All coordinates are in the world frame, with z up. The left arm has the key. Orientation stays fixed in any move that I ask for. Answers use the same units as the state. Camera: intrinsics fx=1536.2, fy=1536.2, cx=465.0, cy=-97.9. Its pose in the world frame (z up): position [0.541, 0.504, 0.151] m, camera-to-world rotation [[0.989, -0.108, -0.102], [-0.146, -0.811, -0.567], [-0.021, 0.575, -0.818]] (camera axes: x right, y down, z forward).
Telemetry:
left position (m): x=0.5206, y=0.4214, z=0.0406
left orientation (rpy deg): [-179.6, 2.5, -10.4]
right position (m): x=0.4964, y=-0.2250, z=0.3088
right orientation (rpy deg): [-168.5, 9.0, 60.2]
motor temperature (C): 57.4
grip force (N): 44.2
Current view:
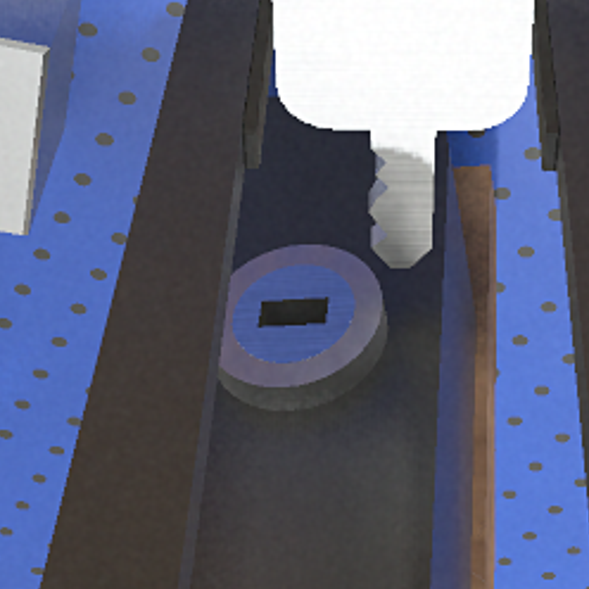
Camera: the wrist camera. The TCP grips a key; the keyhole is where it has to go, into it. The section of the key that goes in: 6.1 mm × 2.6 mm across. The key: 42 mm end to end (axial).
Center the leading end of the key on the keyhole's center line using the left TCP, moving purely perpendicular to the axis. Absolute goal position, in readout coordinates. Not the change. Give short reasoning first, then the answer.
Now at x=0.5206, y=0.4214, z=0.0406
Move by x=-0.0104, y=0.0004, z=0.0049
x: 0.5206 - 0.0104 = 0.5102
y: 0.4214 + 0.0004 = 0.4218
z: 0.0406 + 0.0049 = 0.0455
Answer: x=0.5102, y=0.4218, z=0.0455

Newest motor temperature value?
57.4 C

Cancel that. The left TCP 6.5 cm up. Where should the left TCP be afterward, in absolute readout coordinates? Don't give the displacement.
x=0.5206, y=0.4214, z=0.1056
